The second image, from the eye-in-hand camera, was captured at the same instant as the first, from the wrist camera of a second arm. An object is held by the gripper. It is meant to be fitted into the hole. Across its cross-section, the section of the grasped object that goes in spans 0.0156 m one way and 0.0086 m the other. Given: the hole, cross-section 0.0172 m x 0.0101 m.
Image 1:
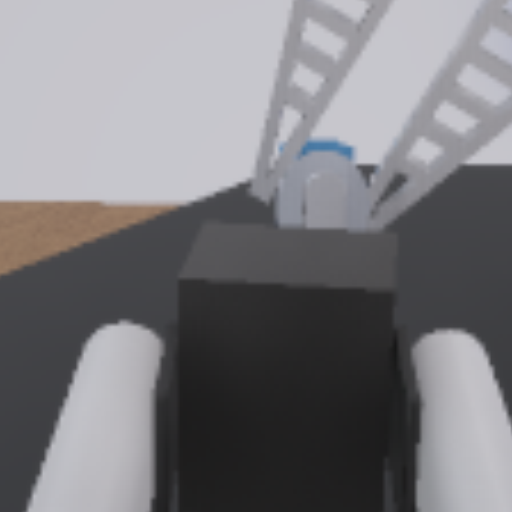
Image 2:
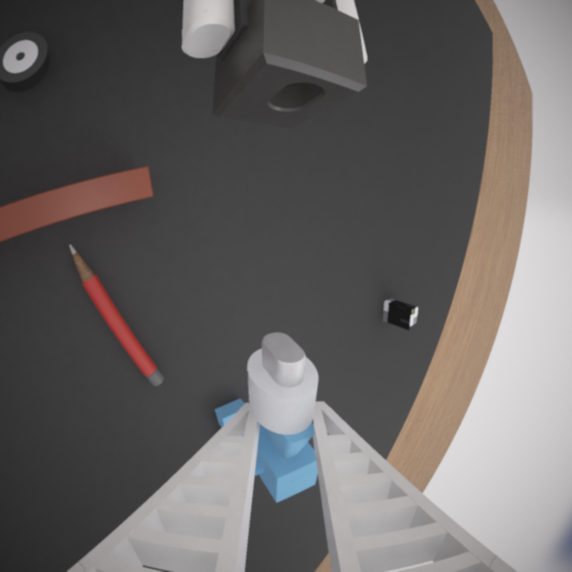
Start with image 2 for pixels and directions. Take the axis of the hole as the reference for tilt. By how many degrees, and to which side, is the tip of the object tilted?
3° to the right

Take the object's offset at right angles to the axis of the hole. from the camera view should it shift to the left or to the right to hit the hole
to the right

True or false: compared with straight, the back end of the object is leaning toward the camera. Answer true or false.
false

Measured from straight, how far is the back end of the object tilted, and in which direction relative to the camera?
17°, away from the camera

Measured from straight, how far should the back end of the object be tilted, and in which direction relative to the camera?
17°, toward the camera

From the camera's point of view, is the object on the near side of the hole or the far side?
The far side.
